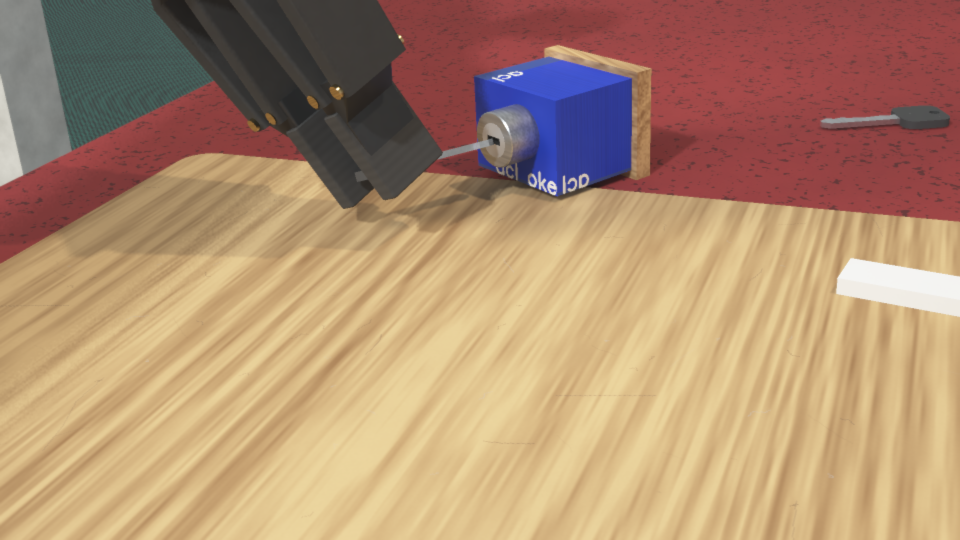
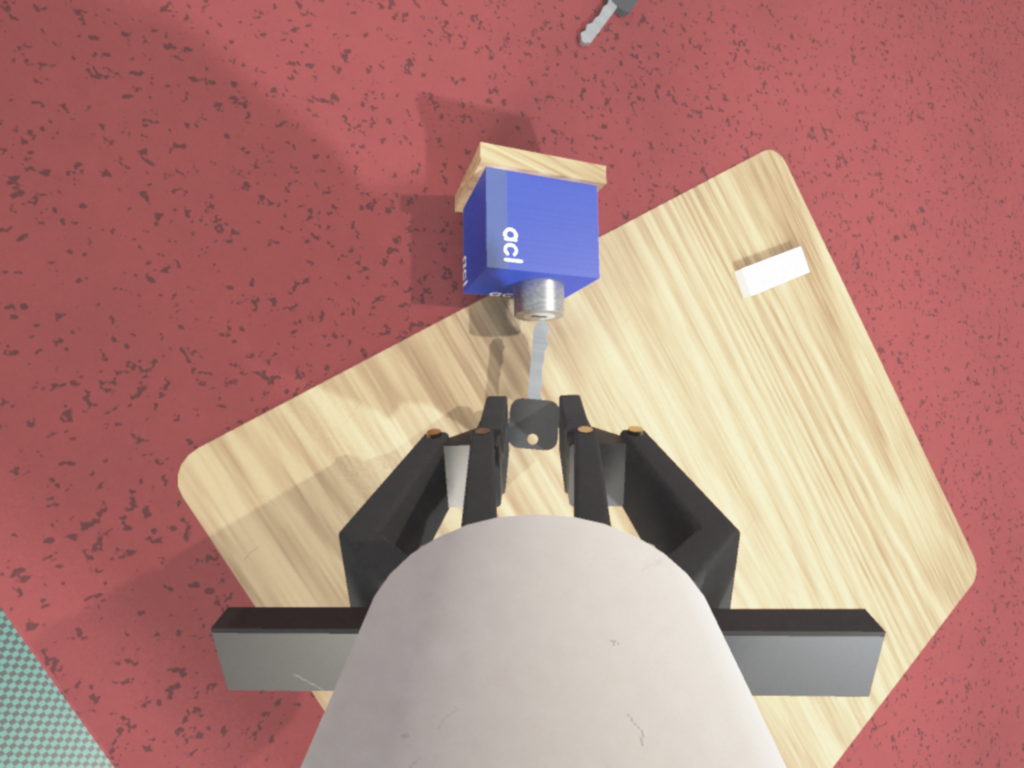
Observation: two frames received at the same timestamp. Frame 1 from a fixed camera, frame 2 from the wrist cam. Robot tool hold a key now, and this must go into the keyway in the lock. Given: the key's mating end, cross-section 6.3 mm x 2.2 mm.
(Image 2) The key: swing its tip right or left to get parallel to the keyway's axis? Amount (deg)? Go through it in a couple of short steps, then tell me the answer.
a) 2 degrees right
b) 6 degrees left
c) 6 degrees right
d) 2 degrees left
Tip at [542, 321]
30 mm back along its center line: [536, 397]
If it were straight, that would be at [543, 397]
The difference has a component of 7.9 px left
At about 2.6 px/mm, that's 7.9 / 2.6 = 3.0 mm
Its back end leans asin(3.0 / 30) = 6° that way, so its tip points right
=> b

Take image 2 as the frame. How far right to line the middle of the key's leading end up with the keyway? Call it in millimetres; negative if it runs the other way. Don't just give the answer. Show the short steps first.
Tip at [542, 321], keyway at [539, 316]
Gap along the axis ≈ 1.9 mm
Pushed straight in, it lands at [542, 316]
Its miss has a component of 3.0 px right
Scale that way ≈ 2.56 px/mm
Offset = 3.0 / 2.56 = 1.2 mm
=> -1.2

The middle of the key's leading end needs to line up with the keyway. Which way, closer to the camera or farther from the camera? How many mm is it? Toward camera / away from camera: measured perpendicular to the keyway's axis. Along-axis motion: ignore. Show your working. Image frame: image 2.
Image 2: tip at [542, 321], keyway at [539, 316]
Image 1: tip at [491, 141], keyway at [493, 140]
Let g be the gap along the axis, d the offset away from image 2's camera, and s the offset to the right in image 2
s ≈ 1.2 mm
In image 2 it looks 1.9 mm out along the axis: 0.97 g + 0.22 d = 1.9
In image 1 it looks 0.4 mm across the axis (down is positive): 1.0 d + 0.01 s = 0.4
Solving: g = 1.9 mm, d = 0.4 mm
=> Closer, 0.4 mm

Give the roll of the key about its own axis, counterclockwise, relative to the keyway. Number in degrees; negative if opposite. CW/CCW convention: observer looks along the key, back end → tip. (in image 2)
22

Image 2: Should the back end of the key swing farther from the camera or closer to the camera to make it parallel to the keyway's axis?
Farther

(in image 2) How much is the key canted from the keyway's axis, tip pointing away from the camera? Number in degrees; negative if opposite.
2
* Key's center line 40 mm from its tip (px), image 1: [389, 168]
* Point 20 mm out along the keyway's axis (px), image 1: [447, 154]
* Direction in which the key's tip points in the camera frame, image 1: [0.84, -0.27, 0.46]
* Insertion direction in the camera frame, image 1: [0.78, -0.30, 0.55]
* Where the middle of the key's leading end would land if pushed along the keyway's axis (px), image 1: [495, 140]

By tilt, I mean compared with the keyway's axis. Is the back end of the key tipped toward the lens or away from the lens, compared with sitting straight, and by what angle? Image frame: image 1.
Away from the lens, 6°
